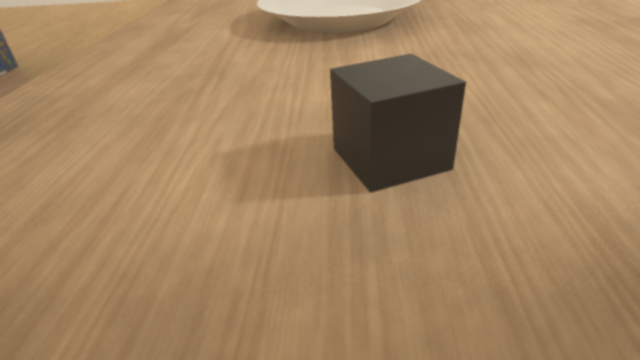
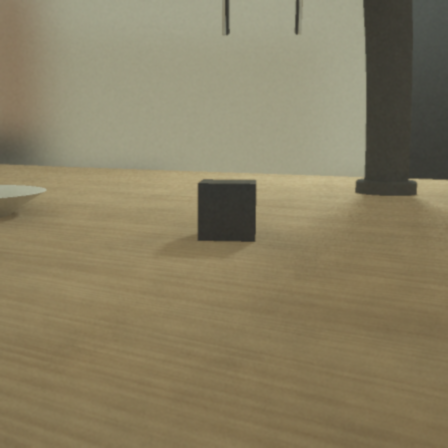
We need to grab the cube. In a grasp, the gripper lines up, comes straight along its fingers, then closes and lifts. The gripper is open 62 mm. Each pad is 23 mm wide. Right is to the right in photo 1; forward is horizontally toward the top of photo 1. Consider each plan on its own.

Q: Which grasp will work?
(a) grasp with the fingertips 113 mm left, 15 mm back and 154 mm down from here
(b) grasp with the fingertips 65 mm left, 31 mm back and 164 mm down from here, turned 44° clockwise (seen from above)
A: (a)
